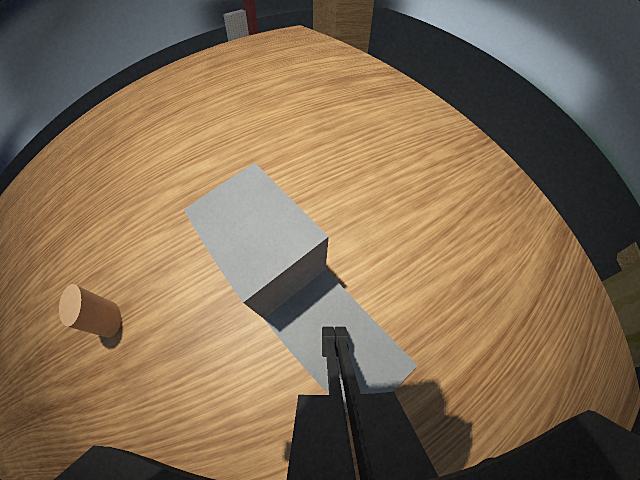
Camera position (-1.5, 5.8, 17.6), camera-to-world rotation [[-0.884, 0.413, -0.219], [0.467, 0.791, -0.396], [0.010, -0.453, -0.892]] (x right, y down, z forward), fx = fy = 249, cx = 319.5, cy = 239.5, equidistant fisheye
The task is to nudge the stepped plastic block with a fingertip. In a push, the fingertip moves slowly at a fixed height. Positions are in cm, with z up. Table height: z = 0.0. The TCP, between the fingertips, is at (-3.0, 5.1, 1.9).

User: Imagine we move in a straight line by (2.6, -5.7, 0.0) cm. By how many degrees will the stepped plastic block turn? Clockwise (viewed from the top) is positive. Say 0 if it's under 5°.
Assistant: 11

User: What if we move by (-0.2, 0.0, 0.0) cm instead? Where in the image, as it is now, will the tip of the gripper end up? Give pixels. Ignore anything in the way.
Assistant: (337, 334)

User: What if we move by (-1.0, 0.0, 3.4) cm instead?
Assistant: (355, 320)

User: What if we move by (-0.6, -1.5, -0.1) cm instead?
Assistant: (330, 311)
